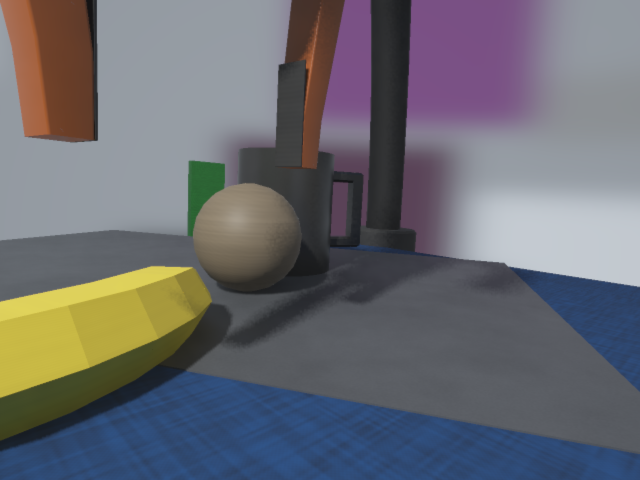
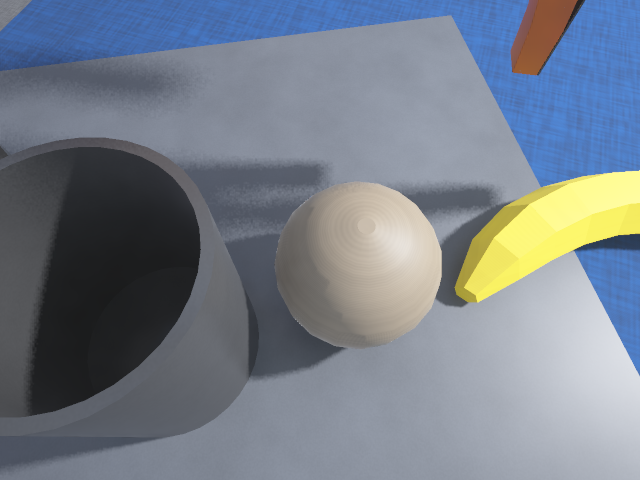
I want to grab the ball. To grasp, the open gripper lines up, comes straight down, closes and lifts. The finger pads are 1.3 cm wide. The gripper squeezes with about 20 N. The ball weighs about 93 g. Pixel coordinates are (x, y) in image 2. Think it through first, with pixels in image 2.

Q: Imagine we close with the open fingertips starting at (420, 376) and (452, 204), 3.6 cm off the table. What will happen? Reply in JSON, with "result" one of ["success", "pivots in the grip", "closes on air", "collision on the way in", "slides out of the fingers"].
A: Way in: clear.
The fingers overlap it by 1.8 cm from their tips.
They meet a corner or a slope.
That's too steep for friction to hold.
Answer: {"result": "slides out of the fingers"}
